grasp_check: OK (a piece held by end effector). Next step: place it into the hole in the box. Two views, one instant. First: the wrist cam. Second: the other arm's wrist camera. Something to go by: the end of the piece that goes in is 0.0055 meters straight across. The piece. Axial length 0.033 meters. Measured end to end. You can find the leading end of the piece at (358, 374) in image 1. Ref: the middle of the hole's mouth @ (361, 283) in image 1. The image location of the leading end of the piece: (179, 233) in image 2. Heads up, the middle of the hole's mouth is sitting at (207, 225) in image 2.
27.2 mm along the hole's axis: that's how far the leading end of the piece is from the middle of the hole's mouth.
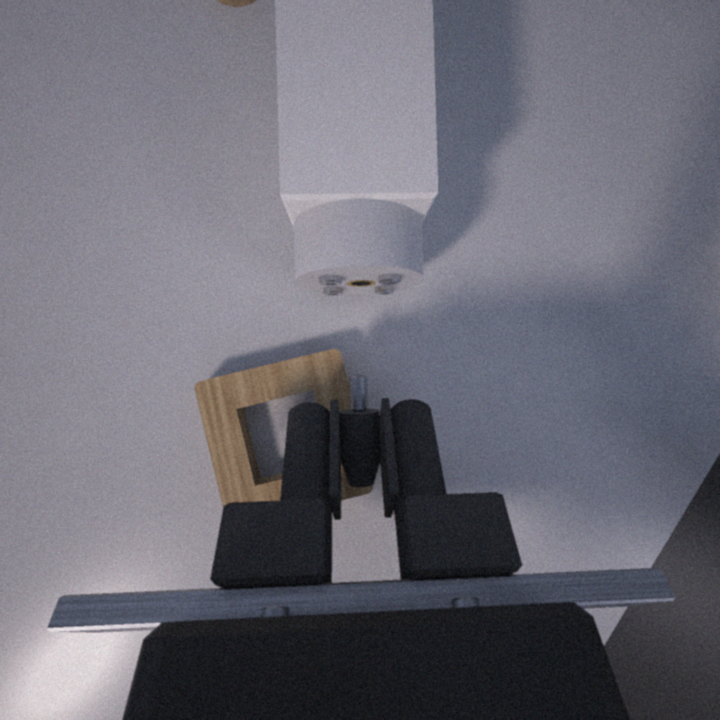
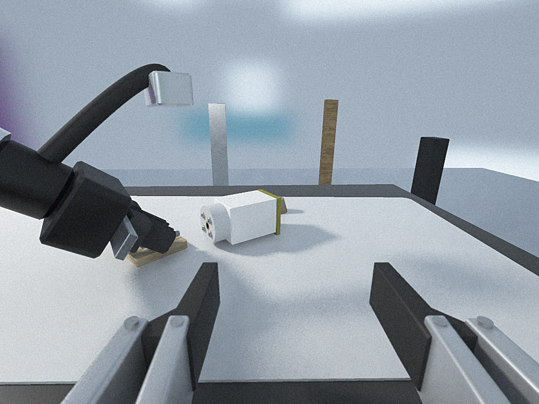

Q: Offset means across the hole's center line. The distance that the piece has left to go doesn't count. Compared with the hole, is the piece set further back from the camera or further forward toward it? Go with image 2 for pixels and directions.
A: Further back
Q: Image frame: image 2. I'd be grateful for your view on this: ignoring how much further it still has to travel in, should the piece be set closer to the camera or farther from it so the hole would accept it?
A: closer
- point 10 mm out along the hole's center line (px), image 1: (361, 316)
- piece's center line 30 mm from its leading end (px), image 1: (361, 474)
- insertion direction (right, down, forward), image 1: [-0.03, -1.00, 0.01]
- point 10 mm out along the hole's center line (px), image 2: (197, 227)
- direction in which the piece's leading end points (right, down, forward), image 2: [0.82, -0.17, 0.55]
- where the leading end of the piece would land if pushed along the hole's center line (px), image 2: (207, 226)
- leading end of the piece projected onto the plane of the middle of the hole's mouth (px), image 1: (355, 284)
